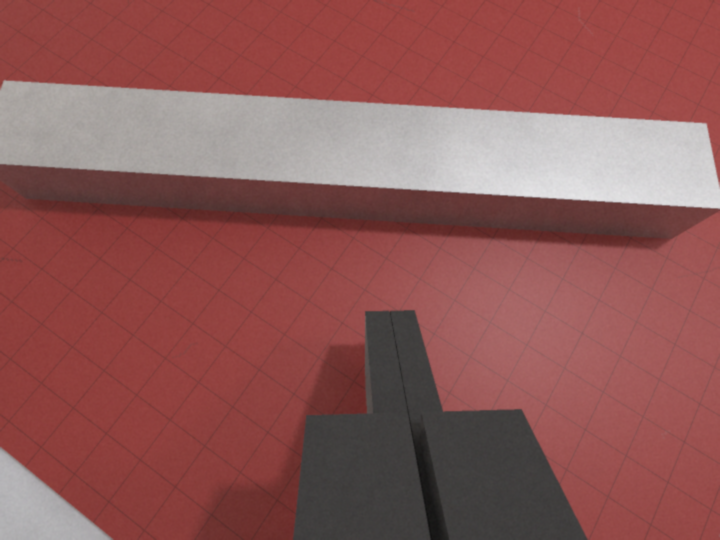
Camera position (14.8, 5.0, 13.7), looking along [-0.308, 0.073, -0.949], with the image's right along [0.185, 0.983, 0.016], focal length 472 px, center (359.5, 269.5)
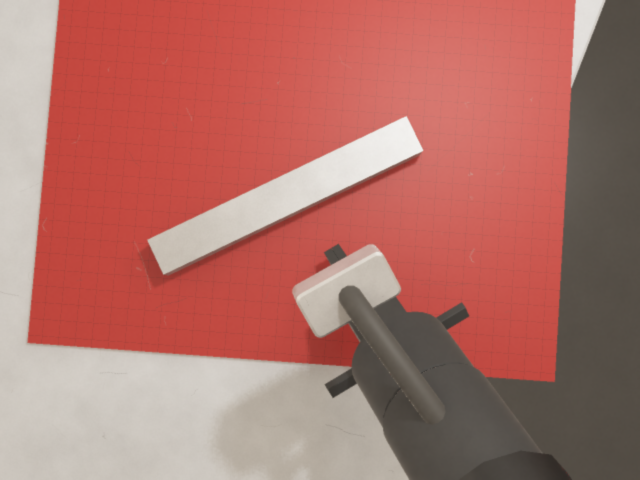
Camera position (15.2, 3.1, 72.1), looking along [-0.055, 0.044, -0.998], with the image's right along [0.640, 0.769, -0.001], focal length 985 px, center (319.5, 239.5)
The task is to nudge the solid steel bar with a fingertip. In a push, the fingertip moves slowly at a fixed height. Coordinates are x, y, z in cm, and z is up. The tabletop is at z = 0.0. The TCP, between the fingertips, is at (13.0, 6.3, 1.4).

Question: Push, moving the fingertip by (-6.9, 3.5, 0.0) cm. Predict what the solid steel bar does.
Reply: It slides, and turns counterclockwise by about 20° (seen from above).

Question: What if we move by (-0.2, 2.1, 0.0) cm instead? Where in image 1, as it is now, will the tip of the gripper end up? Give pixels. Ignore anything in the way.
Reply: (463, 323)

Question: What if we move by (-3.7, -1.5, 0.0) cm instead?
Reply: (308, 224)

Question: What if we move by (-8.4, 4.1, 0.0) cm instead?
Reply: (458, 65)

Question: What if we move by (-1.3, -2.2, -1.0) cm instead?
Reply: (301, 321)

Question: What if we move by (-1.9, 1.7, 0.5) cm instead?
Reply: (439, 260)
